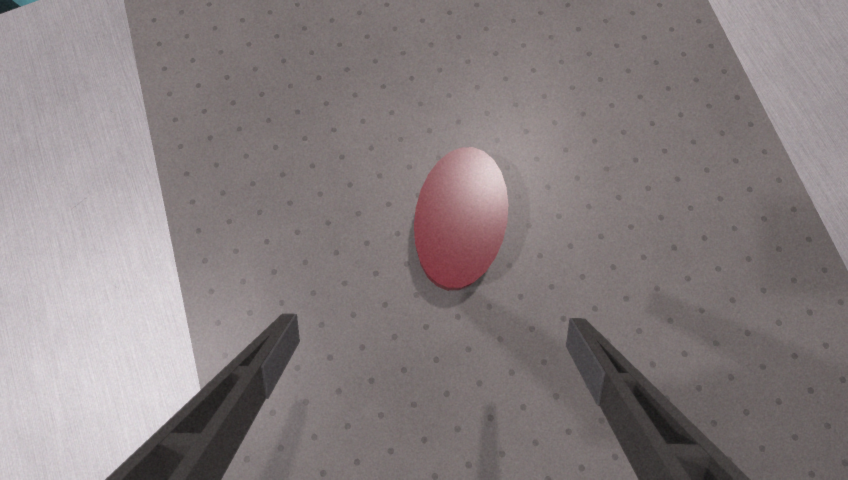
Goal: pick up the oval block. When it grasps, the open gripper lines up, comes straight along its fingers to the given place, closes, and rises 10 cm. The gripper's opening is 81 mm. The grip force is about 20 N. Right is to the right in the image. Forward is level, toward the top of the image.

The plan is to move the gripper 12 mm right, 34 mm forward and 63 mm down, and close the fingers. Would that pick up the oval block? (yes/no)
no

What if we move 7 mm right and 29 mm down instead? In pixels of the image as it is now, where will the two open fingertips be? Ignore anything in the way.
(341, 326) and (560, 329)

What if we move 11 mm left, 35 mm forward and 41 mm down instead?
(308, 240) and (503, 243)

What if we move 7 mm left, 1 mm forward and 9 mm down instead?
(287, 323) and (537, 327)

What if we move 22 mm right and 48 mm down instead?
(387, 325) and (582, 328)

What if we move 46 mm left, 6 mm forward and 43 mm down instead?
(223, 309) and (419, 312)

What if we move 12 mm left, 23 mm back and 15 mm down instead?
(273, 398) and (519, 403)

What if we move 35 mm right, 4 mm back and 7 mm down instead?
(413, 340) and (672, 344)
